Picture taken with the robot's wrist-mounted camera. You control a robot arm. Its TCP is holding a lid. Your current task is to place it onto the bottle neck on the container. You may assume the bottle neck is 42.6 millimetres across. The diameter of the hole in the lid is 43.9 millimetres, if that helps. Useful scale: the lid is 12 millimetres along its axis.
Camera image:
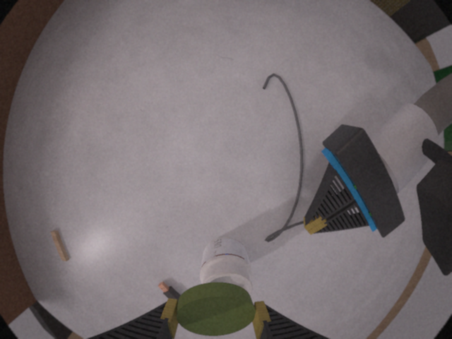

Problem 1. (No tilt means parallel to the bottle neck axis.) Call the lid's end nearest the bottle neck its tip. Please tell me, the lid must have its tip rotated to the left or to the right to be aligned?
To the right.
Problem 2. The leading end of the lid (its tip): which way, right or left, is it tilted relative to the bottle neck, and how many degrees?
Left, 5°
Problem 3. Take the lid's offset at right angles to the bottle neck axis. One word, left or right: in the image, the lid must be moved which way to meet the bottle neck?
right
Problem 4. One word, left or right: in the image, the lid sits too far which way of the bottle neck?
left
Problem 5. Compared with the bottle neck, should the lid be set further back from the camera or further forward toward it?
Further back
